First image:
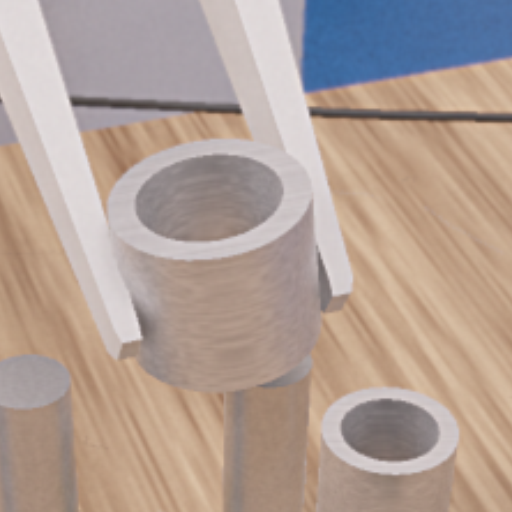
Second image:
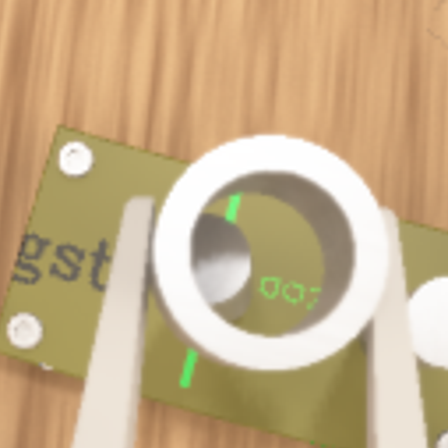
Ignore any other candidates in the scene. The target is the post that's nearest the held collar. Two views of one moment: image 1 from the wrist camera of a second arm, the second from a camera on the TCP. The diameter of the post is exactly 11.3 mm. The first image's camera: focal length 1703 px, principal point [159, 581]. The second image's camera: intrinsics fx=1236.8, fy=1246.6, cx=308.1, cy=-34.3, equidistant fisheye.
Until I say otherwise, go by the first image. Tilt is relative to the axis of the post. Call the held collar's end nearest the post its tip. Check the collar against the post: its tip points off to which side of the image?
Right

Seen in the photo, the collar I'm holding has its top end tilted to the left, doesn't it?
Yes
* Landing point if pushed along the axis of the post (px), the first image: [224, 364]
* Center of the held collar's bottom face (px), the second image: [250, 267]

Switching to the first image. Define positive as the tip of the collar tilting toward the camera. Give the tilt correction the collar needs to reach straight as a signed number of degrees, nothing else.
3

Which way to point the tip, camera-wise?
Toward the camera.
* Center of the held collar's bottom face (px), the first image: [225, 330]

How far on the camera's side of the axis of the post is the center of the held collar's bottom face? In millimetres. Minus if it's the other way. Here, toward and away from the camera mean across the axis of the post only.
1

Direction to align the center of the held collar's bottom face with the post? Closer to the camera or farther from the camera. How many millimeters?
1 mm farther
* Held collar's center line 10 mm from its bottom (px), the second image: [261, 260]
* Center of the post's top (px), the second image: [205, 258]
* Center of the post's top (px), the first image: [268, 360]
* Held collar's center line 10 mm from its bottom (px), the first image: [217, 265]
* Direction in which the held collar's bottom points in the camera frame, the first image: [0.13, 0.68, 0.72]
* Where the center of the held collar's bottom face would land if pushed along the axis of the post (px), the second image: [250, 270]

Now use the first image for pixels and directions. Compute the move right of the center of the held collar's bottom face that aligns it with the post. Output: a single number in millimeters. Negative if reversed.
6

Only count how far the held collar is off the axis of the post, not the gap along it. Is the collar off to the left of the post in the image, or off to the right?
It's off to the left.

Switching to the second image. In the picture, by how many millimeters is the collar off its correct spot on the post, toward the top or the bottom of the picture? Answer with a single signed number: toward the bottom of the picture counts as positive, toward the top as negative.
+1 mm
